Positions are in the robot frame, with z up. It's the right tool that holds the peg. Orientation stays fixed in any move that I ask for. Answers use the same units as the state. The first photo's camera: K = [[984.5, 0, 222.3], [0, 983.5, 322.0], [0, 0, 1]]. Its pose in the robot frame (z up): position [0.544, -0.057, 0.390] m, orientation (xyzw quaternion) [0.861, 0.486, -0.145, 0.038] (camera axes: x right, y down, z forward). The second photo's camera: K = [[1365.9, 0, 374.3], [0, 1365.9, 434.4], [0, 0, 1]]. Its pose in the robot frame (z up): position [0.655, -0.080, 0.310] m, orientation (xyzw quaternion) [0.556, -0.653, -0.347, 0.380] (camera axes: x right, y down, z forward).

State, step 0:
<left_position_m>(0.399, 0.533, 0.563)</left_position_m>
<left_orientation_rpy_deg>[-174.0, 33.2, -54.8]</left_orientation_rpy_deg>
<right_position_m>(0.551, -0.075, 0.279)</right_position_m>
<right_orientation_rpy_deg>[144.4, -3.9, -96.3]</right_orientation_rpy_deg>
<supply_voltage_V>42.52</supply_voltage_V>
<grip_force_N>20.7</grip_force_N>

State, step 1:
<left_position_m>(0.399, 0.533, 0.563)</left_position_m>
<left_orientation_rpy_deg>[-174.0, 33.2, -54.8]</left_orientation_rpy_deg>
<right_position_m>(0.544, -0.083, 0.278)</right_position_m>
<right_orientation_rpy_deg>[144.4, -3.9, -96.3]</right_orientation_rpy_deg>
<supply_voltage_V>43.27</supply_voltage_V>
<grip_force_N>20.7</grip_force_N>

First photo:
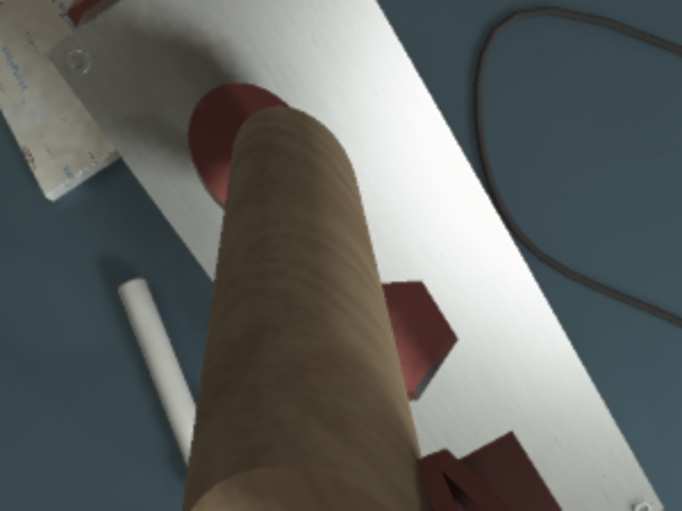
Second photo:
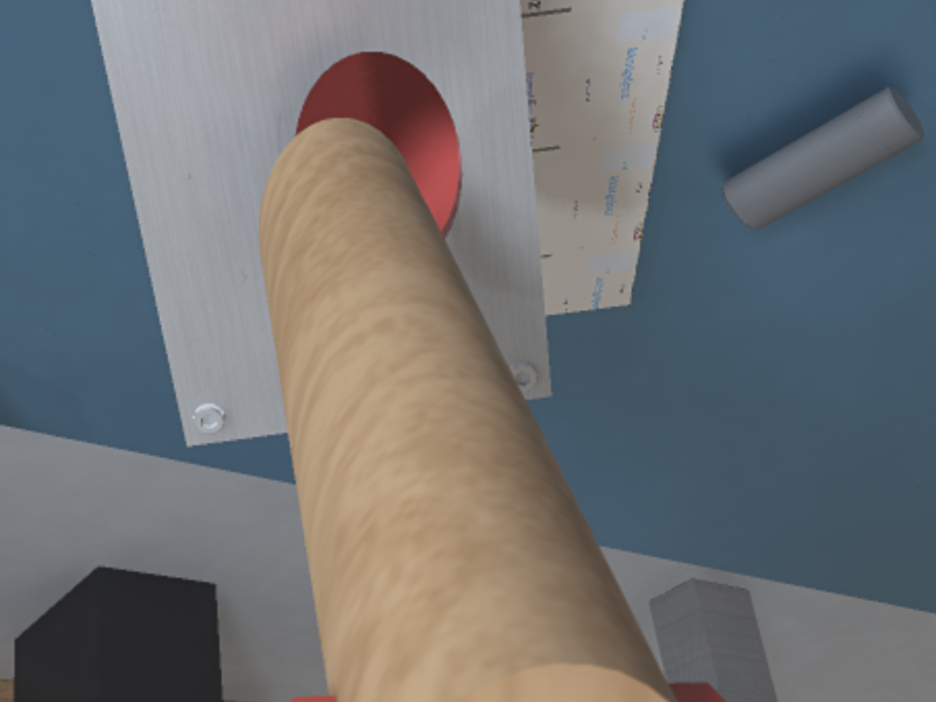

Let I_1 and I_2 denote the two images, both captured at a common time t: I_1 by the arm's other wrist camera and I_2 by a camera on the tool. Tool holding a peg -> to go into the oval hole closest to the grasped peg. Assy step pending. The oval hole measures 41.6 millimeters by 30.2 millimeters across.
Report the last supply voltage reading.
43.27 V
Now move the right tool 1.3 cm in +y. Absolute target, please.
(0.544, -0.070, 0.278)
